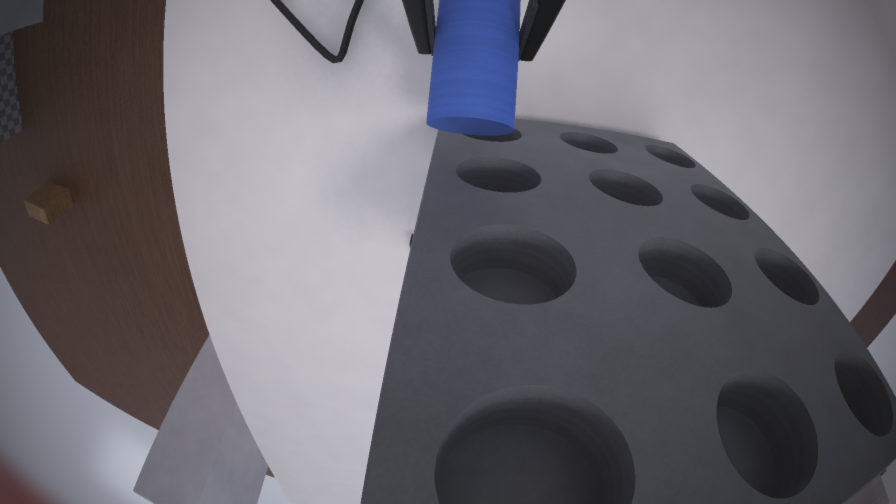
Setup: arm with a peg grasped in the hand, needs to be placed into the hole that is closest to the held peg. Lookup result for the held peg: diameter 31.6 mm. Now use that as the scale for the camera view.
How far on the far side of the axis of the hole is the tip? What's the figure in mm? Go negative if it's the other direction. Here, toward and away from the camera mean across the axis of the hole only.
-3.6
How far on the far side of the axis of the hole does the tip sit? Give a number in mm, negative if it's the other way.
-3.6
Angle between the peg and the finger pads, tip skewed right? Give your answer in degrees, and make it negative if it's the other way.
-2
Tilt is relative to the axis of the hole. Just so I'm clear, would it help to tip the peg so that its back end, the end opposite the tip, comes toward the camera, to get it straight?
Yes
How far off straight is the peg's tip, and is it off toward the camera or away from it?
28°, toward the camera
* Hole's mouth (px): (498, 172)
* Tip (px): (470, 127)
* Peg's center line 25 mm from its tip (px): (475, 63)
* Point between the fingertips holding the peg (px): (475, 50)
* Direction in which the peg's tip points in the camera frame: [-0.09, 0.98, 0.15]
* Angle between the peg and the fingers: 82 degrees
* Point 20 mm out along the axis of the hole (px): (504, 123)
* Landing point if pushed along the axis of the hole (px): (466, 173)
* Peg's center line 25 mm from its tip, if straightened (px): (474, 58)
